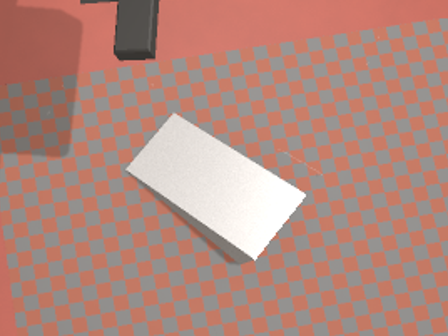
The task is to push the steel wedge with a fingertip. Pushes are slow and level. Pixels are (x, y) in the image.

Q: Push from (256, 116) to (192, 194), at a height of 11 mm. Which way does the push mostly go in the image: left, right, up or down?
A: down

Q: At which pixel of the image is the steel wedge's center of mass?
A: (226, 197)

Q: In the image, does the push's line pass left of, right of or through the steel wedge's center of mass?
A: Left of it

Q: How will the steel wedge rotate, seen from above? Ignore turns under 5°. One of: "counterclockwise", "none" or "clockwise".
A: counterclockwise
